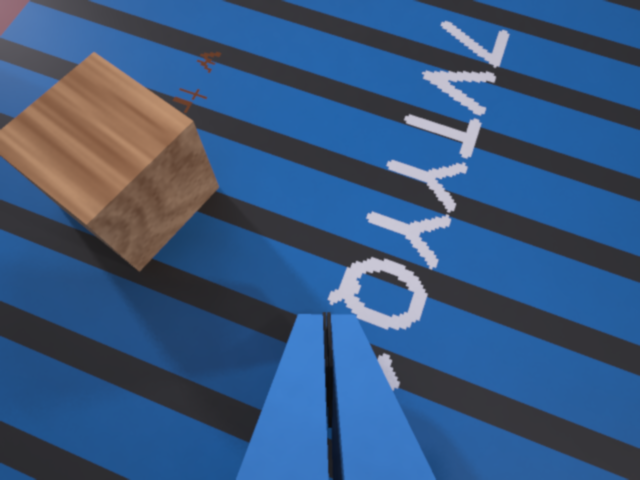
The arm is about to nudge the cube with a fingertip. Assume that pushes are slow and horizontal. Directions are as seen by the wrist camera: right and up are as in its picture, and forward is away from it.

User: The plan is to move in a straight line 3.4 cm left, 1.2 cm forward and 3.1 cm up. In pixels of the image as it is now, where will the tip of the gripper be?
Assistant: (174, 190)

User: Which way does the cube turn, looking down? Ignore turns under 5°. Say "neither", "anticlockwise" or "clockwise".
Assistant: anticlockwise
